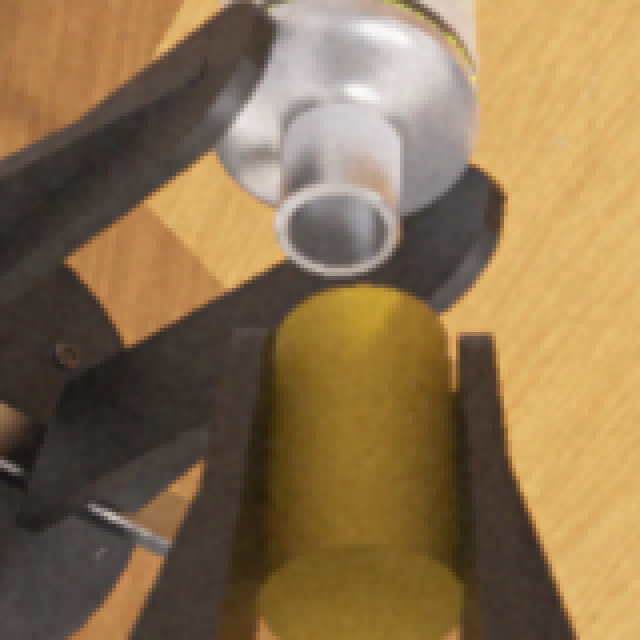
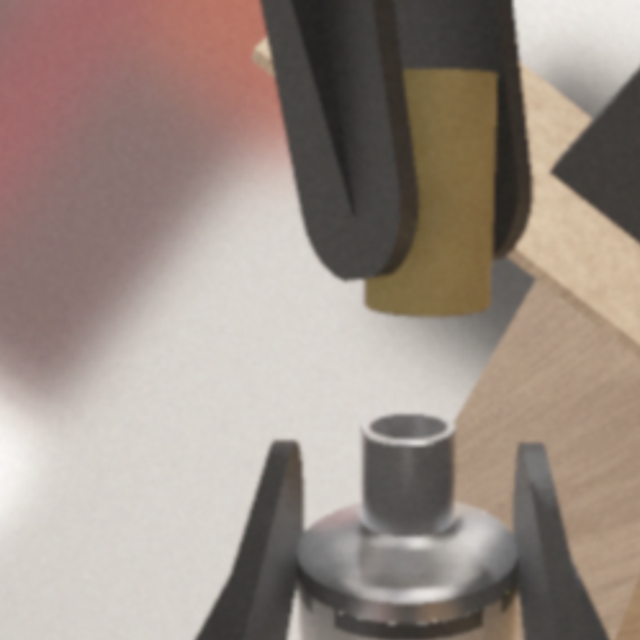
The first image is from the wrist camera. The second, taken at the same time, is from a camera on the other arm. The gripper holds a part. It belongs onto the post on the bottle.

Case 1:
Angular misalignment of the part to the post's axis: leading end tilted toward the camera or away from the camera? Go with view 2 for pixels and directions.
Toward
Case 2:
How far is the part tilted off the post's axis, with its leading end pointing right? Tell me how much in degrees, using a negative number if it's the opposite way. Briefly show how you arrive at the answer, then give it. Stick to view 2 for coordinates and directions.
Leading end at [427, 305]
20 mm back along its center line: [428, 154]
If it were straight, that would be at [428, 154]
The difference has a component of 0.3 px left
At about 7.68 px/mm, that's 0.3 / 7.68 = 0.0 mm
Its tail end leans asin(0.0 / 20) = 0° that way
=> 0
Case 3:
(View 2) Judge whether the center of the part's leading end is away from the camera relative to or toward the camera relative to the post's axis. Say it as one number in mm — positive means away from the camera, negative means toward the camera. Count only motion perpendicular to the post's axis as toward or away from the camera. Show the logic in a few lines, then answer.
View 2: leading end at [427, 305], post at [408, 426]
View 1: leading end at [363, 347], post at [337, 231]
Let g be the gap along the axis, d the offset away from view 2's camera, and s the offset to the right in view 2
s ≈ 2.4 mm
In view 2 it looks 16.4 mm out along the axis: 0.94 g + 0.34 d = 16.4
In view 1 it looks 11.3 mm out along the axis: 0.68 g - 0.57 d + 0.45 s = 11.3
Solving: g = 16.7 mm, d = 2.0 mm
=> +2.0
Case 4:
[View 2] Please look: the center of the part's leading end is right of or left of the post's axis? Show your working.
Leading end at [427, 305], post at [408, 426]
Gap along the axis ≈ 16.7 mm
Pushed straight on, it lands at [425, 421]
Its miss has a component of 17.4 px right
Scale that way ≈ 7.09 px/mm
Offset = 17.4 / 7.09 = 2.5 mm
=> Right
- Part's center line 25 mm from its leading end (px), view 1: [362, 557]
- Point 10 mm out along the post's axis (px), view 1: [333, 298]
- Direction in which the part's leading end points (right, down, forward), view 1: [-0.04, -0.66, 0.75]
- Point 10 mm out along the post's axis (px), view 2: [408, 357]
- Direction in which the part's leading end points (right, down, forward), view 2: [-0.01, 0.96, 0.27]
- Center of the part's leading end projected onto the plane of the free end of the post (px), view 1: [366, 232]
